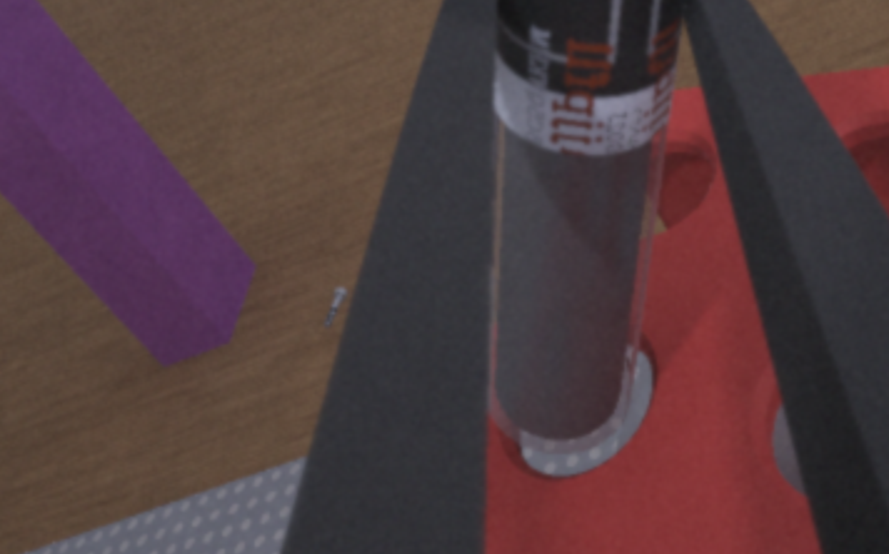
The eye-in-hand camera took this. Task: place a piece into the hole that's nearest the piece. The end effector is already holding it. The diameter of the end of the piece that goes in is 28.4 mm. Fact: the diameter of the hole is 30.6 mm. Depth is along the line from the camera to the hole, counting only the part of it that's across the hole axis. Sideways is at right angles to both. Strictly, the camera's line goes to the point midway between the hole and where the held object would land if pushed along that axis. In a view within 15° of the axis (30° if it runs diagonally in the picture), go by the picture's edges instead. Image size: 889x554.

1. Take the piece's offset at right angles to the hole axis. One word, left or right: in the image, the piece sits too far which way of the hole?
left
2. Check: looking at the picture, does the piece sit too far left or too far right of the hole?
Too far left
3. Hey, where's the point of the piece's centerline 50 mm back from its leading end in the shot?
(574, 188)
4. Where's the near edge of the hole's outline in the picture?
(613, 445)
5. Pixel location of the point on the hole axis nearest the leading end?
(562, 371)
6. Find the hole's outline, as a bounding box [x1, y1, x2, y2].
[506, 323, 647, 469]
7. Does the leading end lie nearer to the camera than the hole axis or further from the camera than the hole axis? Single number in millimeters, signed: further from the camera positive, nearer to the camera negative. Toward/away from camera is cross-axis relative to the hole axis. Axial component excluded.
-2.2
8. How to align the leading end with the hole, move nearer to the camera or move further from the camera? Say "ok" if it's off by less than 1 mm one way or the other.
Further
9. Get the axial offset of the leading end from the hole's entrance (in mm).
6.3 mm
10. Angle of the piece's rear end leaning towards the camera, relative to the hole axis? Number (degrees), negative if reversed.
15.0
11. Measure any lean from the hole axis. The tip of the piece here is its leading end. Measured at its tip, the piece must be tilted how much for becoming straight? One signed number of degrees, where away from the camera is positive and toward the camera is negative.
-15.0°
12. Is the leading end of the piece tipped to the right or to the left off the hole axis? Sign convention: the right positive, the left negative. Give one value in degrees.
-24.5
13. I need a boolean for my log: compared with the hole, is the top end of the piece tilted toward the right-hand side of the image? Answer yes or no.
yes
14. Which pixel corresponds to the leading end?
(557, 387)
